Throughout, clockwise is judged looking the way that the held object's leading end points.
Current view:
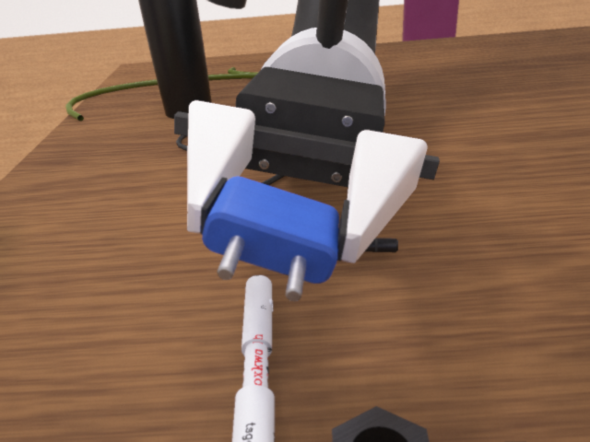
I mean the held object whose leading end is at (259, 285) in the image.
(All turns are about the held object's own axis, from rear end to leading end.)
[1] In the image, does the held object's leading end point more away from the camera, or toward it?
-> toward
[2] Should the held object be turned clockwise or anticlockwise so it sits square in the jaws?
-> clockwise
